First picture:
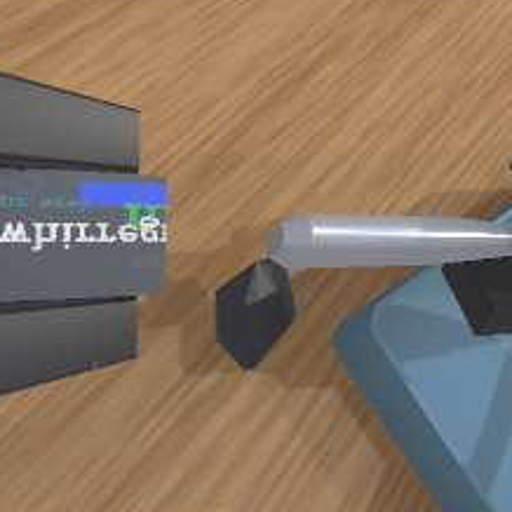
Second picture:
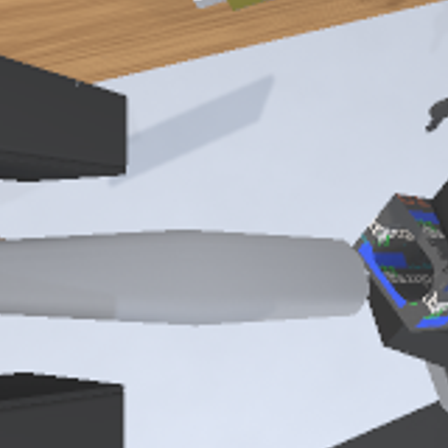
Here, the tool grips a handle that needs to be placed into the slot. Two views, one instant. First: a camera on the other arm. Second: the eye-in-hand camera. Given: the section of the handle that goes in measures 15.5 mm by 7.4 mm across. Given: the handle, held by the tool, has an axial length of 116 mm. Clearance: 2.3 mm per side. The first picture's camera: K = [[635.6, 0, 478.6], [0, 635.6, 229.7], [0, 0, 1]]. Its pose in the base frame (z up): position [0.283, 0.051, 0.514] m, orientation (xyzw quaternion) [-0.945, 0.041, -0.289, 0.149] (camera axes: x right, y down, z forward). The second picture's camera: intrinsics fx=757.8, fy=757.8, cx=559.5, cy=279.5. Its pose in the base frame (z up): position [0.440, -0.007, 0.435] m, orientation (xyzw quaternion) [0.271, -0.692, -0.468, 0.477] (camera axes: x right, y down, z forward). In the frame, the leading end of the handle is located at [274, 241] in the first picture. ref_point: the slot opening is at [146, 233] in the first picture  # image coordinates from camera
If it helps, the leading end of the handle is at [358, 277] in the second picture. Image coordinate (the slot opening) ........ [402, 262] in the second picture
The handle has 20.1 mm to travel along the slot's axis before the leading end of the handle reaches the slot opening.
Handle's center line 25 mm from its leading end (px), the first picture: [391, 241]
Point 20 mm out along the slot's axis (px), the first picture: [262, 234]
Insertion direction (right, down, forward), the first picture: [-0.78, -0.01, -0.63]
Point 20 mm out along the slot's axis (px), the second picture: [340, 260]
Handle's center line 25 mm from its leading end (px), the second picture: [257, 277]
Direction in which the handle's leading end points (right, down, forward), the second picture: [0.45, 0.00, 0.89]
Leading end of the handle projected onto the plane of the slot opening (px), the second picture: [419, 277]
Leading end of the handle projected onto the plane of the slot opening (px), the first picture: [154, 241]
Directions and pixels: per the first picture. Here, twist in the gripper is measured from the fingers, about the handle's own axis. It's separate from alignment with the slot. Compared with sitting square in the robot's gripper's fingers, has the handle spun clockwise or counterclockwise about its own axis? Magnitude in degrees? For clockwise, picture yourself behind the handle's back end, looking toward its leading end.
19.8° counterclockwise
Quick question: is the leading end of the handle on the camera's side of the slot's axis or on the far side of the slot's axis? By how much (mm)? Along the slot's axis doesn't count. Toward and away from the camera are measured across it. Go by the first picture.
6 mm to the camera's side
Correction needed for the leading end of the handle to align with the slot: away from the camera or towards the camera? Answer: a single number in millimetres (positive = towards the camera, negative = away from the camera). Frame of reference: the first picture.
-6
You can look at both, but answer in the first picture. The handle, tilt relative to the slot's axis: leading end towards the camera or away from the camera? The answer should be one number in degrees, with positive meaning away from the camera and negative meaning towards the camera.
0.0
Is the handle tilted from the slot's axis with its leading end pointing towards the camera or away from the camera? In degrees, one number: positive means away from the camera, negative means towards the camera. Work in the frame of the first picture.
0.0
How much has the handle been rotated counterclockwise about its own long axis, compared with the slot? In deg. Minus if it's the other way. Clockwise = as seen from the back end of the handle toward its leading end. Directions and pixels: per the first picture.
-24.1
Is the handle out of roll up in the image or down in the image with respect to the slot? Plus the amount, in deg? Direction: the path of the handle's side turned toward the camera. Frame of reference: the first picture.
24.1° up
